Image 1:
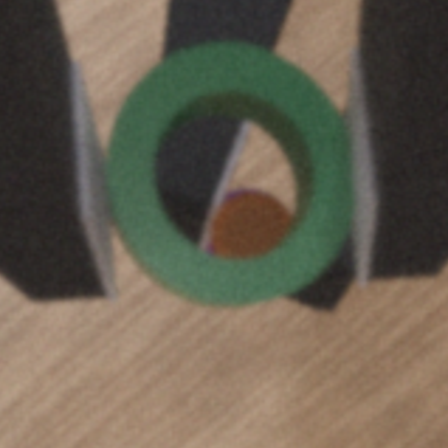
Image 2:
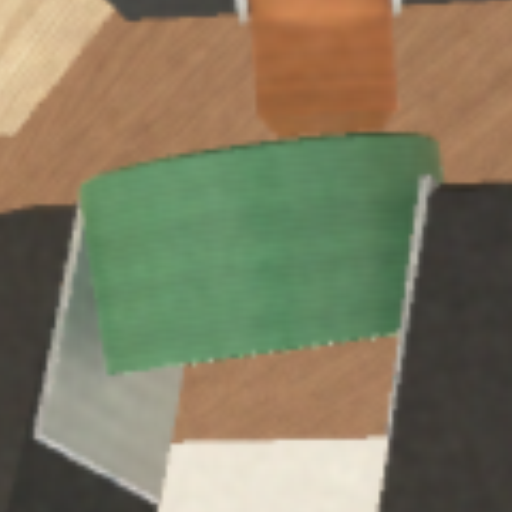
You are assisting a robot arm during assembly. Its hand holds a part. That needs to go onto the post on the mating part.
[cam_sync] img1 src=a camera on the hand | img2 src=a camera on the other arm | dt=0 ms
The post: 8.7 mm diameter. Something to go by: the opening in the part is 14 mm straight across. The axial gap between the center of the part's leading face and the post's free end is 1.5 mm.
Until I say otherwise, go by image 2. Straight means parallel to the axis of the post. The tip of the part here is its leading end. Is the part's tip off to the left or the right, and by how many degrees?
The left, 4°

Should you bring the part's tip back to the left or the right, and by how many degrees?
The right, 4°

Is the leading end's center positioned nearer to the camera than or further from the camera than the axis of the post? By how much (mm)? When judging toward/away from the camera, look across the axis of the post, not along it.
nearer, 2.6 mm

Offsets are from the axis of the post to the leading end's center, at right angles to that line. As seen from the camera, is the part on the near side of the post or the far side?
near

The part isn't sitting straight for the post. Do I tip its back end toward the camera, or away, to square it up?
Away

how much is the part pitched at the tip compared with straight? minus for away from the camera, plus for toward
-6°
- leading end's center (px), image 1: [222, 192]
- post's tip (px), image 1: [254, 237]
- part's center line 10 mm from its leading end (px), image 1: [233, 178]
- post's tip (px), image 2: [329, 133]
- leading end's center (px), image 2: [260, 162]
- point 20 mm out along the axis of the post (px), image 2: [352, 450]
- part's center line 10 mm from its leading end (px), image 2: [284, 326]
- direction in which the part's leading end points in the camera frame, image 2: [-0.14, -0.99, -0.04]
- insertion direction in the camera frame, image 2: [-0.06, -0.99, -0.15]
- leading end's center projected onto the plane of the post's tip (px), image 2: [258, 137]
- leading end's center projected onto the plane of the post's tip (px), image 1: [222, 192]
